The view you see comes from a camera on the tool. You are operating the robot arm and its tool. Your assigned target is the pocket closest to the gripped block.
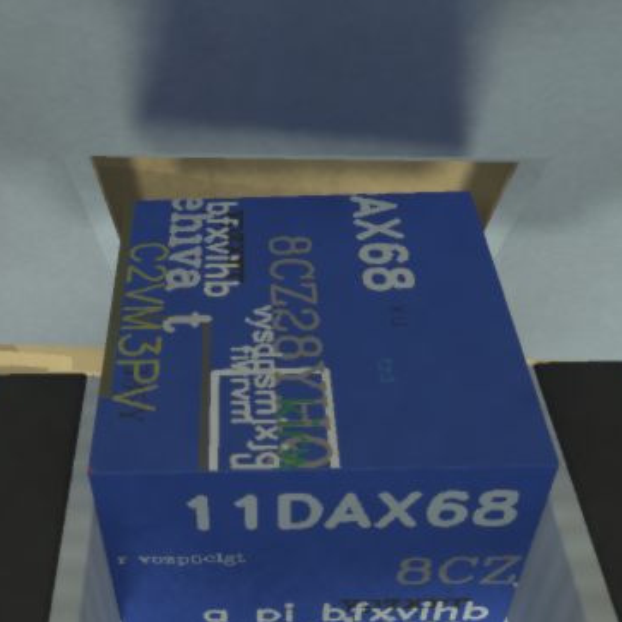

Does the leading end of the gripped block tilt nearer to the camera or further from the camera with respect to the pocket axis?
Further
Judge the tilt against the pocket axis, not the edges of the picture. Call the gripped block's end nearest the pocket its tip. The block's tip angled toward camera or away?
away
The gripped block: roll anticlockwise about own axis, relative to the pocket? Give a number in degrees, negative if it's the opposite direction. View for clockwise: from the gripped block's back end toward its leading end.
0
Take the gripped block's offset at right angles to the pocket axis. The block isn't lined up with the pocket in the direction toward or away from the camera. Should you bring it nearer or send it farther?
Farther
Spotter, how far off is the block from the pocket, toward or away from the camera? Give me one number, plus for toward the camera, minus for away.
+5.0 mm
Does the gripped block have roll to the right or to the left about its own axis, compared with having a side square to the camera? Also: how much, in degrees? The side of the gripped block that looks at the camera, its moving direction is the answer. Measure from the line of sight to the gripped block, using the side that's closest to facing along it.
4° right
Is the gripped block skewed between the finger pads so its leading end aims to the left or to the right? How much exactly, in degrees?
0°
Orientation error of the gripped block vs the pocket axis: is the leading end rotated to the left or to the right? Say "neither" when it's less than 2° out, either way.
Left
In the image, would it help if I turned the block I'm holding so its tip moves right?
Yes
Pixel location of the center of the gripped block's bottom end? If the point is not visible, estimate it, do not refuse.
[294, 291]
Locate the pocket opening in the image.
[295, 240]
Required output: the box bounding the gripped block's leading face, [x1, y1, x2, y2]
[126, 189, 469, 375]
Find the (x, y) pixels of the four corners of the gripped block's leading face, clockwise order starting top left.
[126, 200], [469, 189], [437, 369], [149, 375]
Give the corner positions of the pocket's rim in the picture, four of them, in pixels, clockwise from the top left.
[87, 163], [519, 170], [454, 298], [135, 290]
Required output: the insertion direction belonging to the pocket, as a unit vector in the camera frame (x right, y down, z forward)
[0.05, -0.95, 0.29]
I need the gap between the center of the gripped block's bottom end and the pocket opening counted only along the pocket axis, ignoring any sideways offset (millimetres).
7.7
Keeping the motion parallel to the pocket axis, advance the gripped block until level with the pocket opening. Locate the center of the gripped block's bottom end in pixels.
[296, 217]
